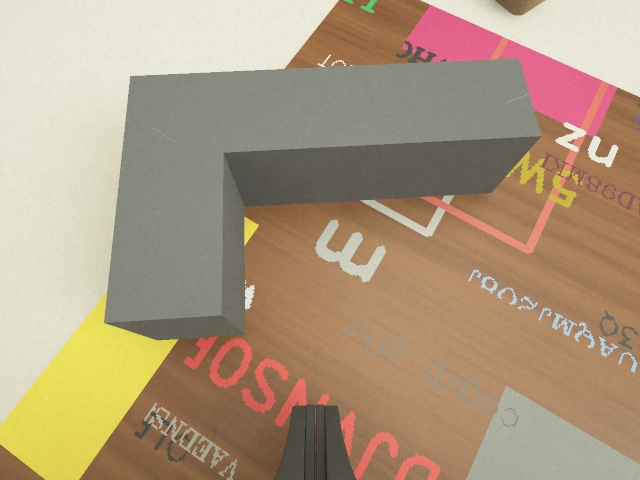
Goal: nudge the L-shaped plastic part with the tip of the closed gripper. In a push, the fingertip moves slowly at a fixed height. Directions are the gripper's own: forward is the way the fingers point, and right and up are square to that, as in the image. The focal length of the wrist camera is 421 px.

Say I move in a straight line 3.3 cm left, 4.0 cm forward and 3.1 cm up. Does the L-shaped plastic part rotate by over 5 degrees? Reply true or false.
true

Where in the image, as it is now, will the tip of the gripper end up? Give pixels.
(203, 227)

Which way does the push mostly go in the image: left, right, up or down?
up

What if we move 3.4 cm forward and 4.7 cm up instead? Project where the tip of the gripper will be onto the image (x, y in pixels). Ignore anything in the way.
(315, 186)

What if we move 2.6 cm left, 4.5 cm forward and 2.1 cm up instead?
(231, 247)

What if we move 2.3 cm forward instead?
(315, 346)
